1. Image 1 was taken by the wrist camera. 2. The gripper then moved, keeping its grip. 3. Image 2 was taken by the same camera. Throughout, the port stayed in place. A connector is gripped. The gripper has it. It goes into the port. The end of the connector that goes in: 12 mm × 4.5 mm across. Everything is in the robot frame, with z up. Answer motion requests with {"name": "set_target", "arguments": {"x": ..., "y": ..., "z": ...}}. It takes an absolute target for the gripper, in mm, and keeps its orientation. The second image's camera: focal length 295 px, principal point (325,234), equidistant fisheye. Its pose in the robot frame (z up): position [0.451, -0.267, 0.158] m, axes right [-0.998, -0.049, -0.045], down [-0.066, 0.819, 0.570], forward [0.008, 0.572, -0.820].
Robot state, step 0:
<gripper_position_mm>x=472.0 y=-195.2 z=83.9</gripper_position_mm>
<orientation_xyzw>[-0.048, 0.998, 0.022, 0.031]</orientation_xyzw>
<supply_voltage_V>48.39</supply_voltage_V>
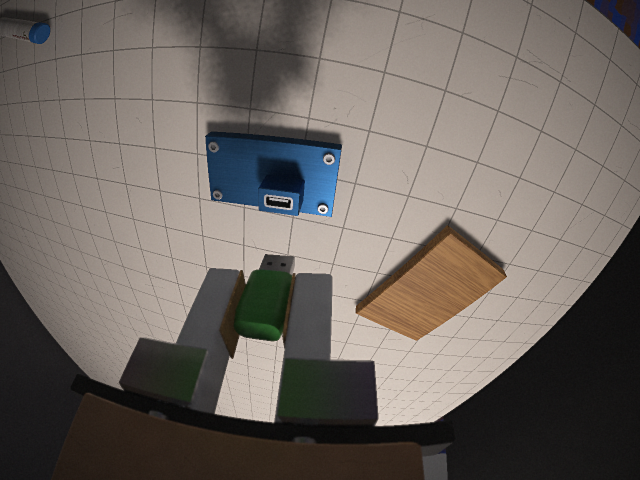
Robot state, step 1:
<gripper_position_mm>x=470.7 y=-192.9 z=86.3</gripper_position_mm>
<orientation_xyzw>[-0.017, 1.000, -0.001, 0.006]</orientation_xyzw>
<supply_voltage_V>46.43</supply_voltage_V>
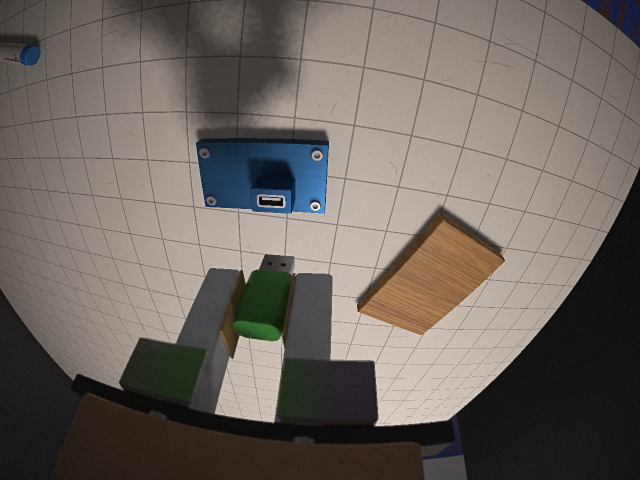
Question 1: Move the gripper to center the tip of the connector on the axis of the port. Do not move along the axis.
{"name": "set_target", "arguments": {"x": 482.8, "y": -194.9, "z": 86.3}}
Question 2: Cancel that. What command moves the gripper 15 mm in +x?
{"name": "set_target", "arguments": {"x": 485.7, "y": -192.9, "z": 86.3}}
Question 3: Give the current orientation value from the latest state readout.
[-0.017, 1.000, -0.001, 0.006]
